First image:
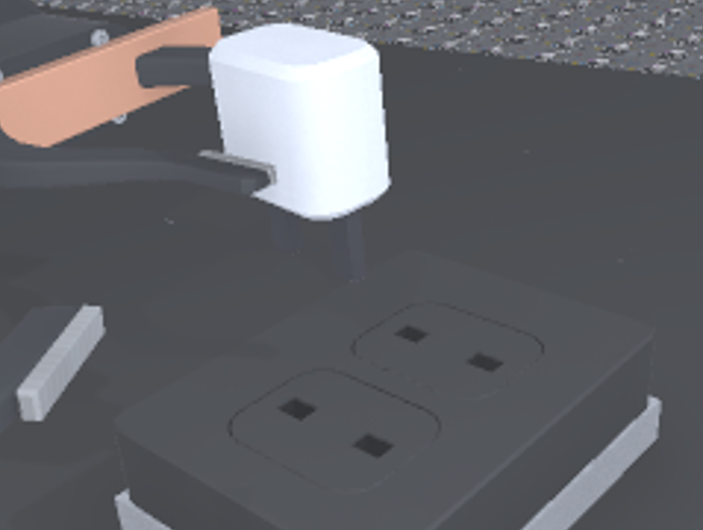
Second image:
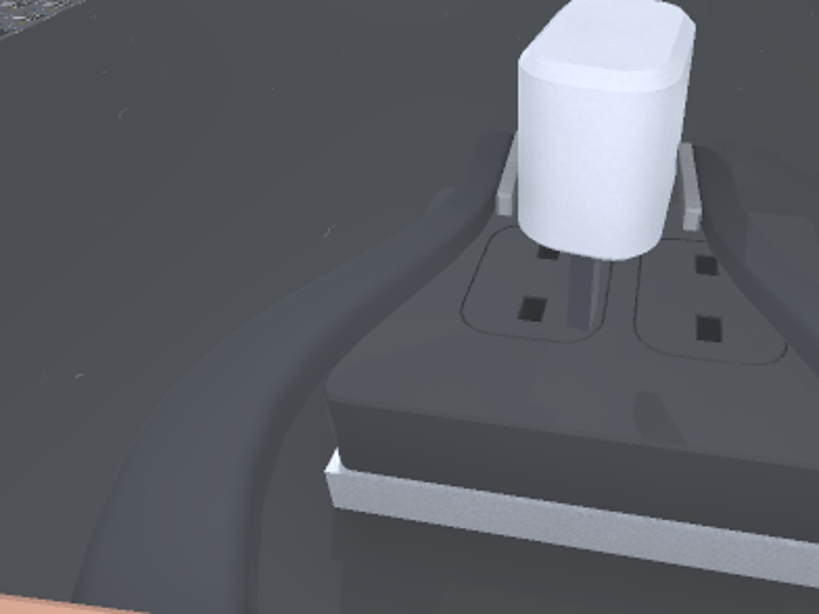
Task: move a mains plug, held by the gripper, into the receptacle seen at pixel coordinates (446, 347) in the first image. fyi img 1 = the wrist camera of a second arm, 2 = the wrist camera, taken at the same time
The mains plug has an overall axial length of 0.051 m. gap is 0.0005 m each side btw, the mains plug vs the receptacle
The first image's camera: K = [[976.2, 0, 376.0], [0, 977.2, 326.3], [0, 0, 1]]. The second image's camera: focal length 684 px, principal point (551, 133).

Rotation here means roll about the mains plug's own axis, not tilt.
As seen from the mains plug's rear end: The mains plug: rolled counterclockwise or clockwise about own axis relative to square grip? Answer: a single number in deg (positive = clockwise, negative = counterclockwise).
10
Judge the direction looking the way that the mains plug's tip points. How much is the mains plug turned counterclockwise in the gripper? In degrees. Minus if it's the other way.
-10
